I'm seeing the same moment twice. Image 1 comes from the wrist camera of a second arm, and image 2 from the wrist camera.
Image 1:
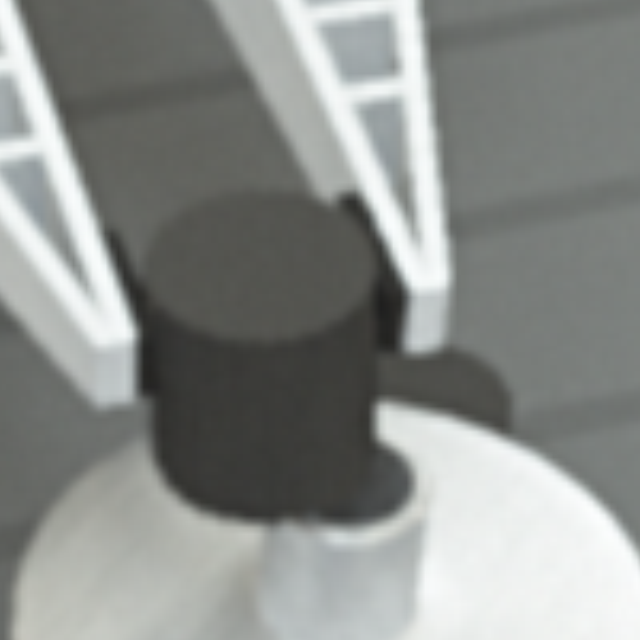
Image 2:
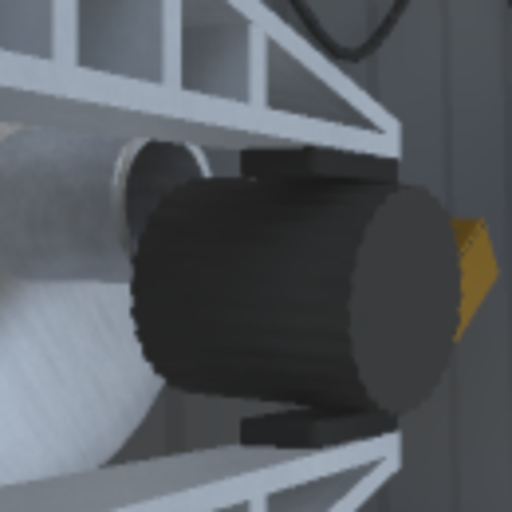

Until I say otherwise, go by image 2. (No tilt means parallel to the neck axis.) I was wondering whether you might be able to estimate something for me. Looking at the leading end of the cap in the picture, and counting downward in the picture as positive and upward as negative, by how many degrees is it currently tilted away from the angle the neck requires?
-3°
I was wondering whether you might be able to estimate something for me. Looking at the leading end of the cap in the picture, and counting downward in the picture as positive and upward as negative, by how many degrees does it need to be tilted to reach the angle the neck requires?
+3°
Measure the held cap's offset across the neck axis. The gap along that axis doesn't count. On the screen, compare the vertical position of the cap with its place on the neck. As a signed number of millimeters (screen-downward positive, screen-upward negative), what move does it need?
-8.3 mm
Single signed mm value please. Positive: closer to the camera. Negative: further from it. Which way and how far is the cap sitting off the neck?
1.5
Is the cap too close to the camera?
Yes.
